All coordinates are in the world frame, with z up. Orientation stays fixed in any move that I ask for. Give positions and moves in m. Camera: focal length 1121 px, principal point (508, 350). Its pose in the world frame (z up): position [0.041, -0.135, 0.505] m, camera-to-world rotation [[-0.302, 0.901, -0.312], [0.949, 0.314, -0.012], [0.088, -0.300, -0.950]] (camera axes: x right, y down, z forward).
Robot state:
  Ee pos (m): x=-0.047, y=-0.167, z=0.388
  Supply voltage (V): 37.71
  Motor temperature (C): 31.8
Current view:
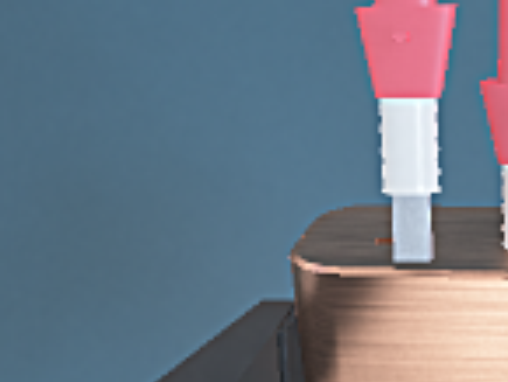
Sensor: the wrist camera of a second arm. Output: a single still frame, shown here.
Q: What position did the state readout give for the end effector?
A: x=-0.047, y=-0.167, z=0.388

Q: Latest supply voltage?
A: 37.71 V
